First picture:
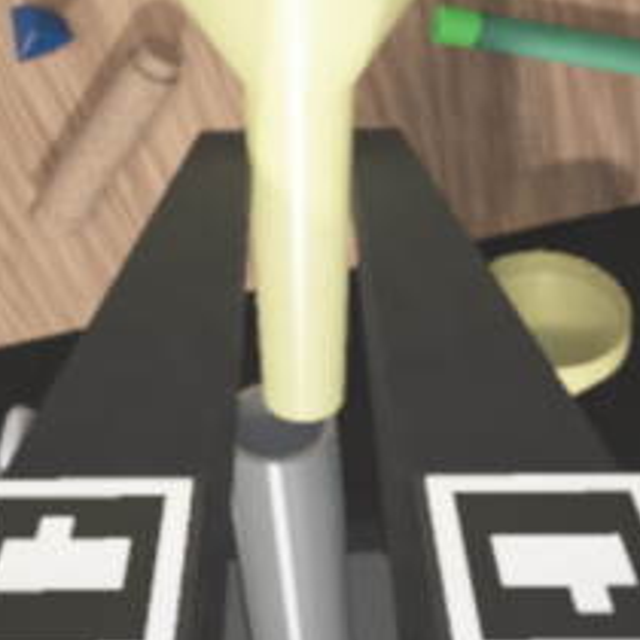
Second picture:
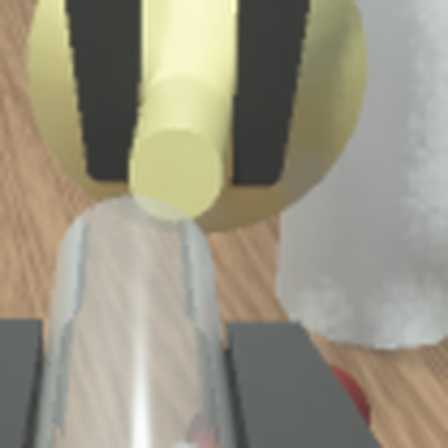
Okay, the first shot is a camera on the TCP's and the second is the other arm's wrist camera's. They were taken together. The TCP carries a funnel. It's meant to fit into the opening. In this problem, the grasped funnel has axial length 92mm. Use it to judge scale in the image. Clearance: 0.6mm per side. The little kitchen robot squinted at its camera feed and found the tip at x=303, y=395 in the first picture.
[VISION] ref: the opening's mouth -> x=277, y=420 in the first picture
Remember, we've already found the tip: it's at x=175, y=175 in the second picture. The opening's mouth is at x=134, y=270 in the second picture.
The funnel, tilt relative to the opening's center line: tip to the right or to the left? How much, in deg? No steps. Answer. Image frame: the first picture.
4° left
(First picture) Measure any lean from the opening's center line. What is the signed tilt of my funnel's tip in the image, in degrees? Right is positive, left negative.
-4°
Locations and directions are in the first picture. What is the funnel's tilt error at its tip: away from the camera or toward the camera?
The tip is off by 5° toward the camera.
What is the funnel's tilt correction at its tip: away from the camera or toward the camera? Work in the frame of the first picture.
The tip needs 5° away from the camera.
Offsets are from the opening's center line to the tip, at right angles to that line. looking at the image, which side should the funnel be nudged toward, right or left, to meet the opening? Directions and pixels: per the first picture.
left
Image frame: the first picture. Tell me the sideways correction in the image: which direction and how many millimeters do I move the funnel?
Left, 4.3 mm
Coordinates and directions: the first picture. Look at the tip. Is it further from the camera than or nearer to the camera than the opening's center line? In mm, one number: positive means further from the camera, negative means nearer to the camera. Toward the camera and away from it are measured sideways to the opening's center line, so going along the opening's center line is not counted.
-7.9
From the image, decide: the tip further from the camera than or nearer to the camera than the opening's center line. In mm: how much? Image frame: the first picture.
7.9 mm nearer
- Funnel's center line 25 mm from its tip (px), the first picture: x=301, y=239
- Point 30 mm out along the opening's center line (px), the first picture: x=257, y=259
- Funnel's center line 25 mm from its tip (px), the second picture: x=183, y=134
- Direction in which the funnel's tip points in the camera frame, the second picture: [-0.07, 0.30, -0.95]
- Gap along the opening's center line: 11.5 mm
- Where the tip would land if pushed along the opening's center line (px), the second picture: x=178, y=206
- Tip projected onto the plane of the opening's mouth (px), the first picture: x=310, y=455
